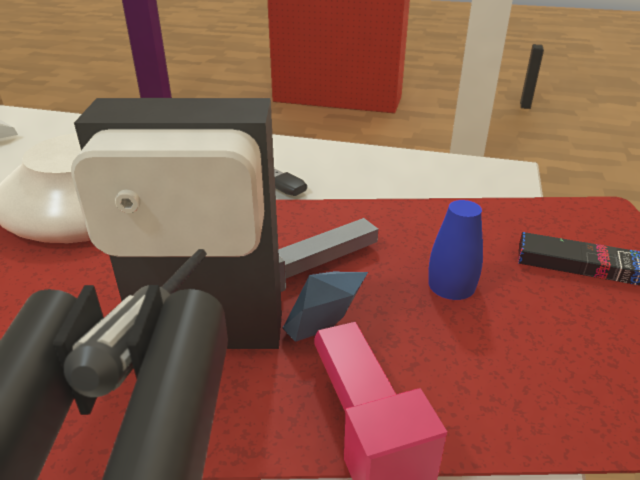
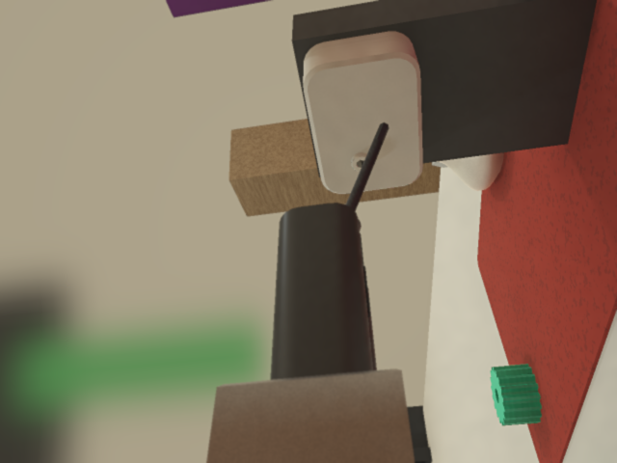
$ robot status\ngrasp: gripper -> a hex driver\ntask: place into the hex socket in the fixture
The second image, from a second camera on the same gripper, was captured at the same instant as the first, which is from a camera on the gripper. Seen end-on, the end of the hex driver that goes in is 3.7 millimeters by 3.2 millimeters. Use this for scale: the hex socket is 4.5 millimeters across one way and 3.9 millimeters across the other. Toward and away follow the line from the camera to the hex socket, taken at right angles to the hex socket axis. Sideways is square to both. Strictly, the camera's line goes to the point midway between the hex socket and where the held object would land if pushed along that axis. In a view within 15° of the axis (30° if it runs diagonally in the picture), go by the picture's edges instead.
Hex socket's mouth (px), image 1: [126, 203]
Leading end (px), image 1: [201, 253]
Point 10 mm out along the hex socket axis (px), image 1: [118, 218]
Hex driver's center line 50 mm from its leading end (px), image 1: [153, 305]
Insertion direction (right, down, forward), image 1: [0.00, -0.57, 0.82]
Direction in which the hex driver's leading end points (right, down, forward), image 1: [0.04, -0.24, 0.97]
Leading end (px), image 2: [384, 125]
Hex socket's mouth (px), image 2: [361, 164]
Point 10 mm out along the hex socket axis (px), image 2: [362, 178]
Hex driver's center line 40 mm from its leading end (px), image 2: [353, 200]
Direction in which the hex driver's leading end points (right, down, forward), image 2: [0.34, -0.73, 0.60]
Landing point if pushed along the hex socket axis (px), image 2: [380, 103]
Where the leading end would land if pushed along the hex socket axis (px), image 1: [209, 227]
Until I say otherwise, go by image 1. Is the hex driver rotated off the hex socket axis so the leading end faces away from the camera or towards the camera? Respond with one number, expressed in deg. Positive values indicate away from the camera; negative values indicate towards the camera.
17.3
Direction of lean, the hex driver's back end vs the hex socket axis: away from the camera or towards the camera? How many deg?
Towards, 17.3°
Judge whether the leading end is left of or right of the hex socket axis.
Right
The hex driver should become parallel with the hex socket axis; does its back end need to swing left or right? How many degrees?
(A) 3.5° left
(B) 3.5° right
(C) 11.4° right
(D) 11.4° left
C
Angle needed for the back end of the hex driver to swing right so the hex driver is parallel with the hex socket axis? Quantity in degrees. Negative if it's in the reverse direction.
11.4
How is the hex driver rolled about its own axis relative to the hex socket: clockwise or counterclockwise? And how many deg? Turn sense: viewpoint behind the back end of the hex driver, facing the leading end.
Can't tell exactly from this view: probably between 13.0° clockwise and 15.0° counterclockwise. I'd look again from closer, or from another side.
